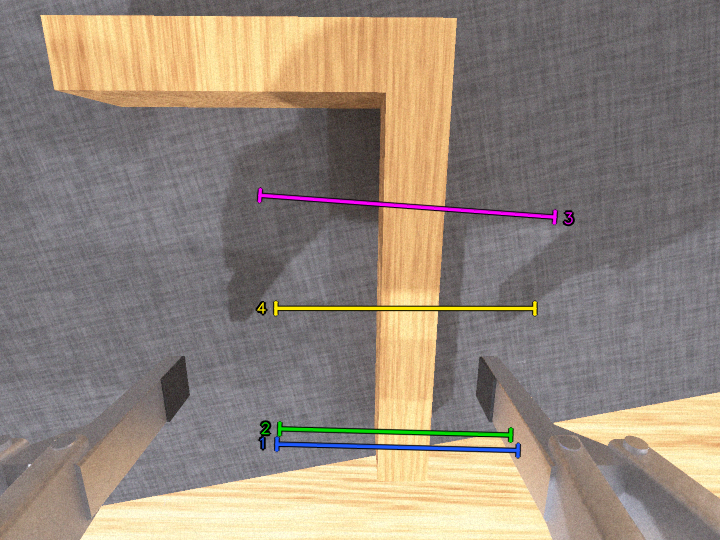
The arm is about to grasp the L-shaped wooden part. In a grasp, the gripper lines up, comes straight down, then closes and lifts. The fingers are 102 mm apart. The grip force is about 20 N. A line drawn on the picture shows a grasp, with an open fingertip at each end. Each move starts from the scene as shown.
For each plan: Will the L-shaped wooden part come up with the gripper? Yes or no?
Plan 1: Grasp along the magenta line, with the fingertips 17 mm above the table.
Yes
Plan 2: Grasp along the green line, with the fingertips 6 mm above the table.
Yes
